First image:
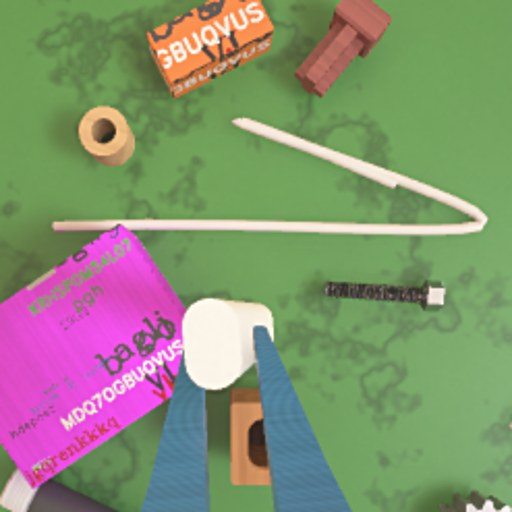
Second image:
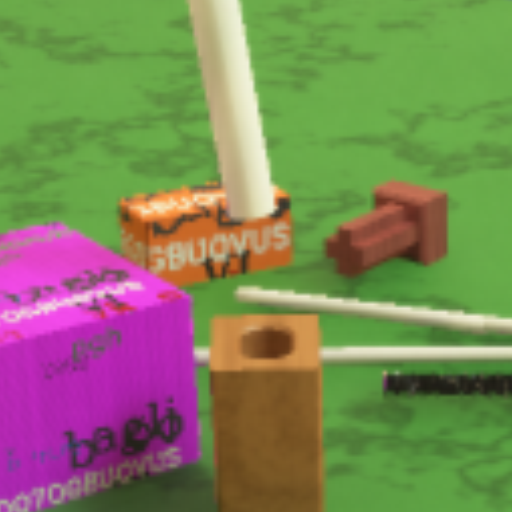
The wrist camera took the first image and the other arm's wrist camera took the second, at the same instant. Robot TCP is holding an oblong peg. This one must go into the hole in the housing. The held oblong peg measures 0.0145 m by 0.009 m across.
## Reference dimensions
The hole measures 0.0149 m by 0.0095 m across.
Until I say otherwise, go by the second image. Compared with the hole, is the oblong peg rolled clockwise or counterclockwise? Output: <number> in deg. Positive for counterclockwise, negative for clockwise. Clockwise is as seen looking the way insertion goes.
4.7

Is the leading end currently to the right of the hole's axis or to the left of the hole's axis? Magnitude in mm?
1.6 mm left

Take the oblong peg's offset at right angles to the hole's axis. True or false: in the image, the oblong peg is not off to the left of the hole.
False

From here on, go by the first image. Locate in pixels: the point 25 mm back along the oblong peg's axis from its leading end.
(248, 331)

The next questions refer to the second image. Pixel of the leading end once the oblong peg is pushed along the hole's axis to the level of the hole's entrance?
(254, 271)

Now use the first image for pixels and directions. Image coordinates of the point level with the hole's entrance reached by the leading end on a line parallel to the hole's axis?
(255, 327)

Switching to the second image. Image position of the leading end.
(251, 207)

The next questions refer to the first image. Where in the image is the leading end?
(257, 328)

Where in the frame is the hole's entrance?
(263, 444)

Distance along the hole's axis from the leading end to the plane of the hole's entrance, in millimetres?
13.0 mm

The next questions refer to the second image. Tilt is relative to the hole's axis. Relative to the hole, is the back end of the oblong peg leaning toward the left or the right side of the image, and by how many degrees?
Toward the left side, 7.8 degrees

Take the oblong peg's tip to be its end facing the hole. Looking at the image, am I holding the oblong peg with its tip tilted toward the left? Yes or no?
No

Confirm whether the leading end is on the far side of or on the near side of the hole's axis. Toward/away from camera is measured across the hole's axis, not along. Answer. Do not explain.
far side

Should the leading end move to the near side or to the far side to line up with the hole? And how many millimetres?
35.4 mm to the near side

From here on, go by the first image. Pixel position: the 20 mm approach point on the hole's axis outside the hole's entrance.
(267, 459)

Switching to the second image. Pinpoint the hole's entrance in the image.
(265, 341)

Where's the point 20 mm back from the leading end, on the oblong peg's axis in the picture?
(232, 105)

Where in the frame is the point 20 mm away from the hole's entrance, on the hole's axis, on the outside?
(261, 235)

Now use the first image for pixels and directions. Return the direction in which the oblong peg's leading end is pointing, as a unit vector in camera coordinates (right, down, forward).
[0.16, 0.00, 0.99]
